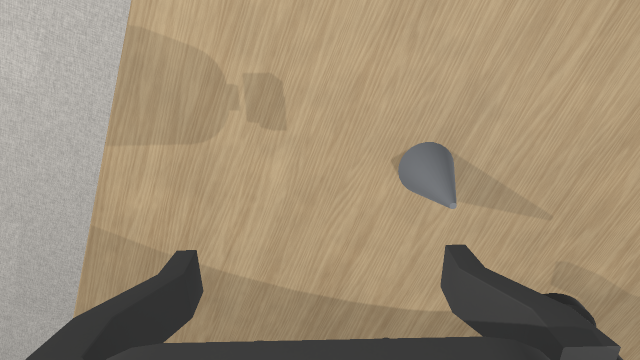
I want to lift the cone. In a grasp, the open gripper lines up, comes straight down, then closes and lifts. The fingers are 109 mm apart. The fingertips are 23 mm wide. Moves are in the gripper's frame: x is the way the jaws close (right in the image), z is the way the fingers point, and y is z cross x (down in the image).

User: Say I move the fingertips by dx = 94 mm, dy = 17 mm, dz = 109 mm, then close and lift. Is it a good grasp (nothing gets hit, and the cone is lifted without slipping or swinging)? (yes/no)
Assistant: yes
